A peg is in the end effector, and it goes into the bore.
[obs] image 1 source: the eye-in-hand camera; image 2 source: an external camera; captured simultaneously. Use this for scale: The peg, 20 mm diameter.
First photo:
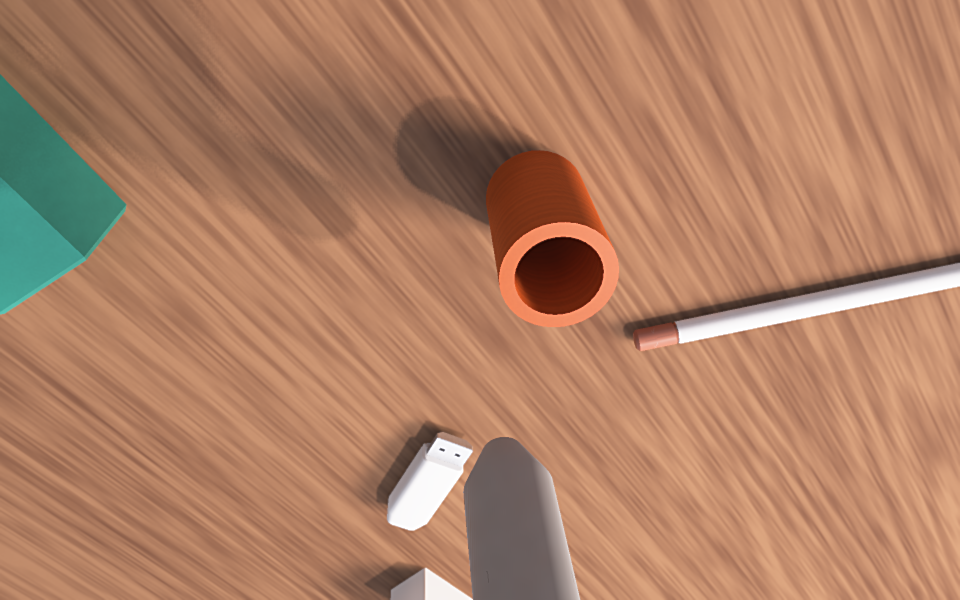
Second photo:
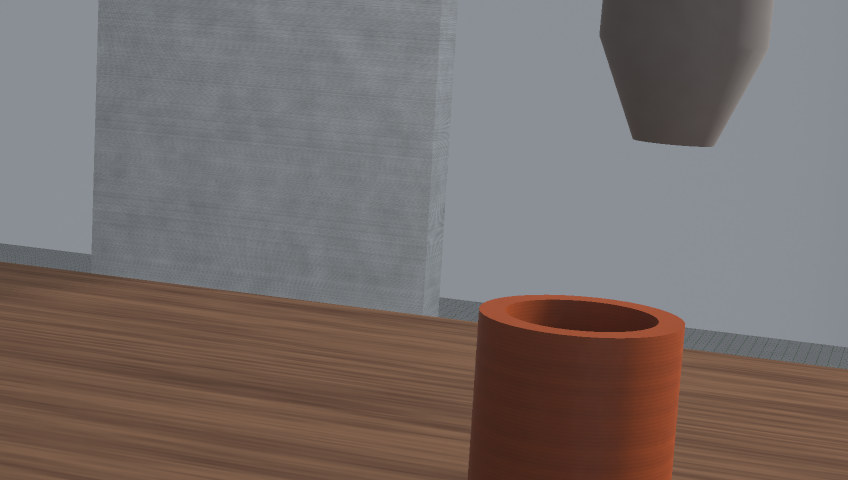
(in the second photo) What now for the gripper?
Move the peg 10.1 mm to the left and 32.8 mm away from the viewer. Then guide it straight in.
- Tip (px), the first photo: (502,452)
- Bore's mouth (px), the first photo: (559,276)
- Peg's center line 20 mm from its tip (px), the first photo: (512,518)
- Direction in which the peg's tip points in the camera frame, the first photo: [-0.10, -0.52, 0.85]
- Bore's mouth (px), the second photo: (581,315)
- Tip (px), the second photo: (673,142)
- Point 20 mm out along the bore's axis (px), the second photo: (592,177)
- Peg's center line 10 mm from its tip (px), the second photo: (681,59)
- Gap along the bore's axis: 28.6 mm
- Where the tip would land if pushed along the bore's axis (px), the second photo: (653,373)
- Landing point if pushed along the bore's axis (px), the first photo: (493,377)
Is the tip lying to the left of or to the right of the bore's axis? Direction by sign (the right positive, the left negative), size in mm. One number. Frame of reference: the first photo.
-21.6
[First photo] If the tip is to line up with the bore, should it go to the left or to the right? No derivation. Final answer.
Right
